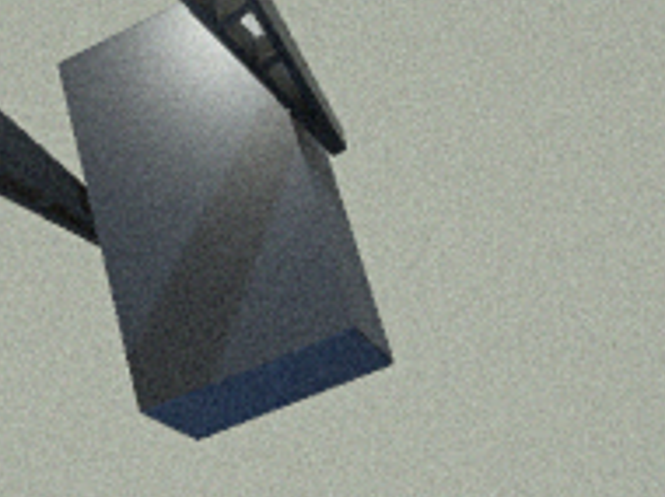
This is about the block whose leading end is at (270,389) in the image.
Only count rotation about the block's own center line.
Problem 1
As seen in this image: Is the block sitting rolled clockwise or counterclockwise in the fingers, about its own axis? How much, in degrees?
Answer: clockwise, 11°
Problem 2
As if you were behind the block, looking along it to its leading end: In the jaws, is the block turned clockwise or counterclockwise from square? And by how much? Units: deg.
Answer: counterclockwise, 11°
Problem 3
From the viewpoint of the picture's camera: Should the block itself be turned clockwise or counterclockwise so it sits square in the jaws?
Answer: counterclockwise
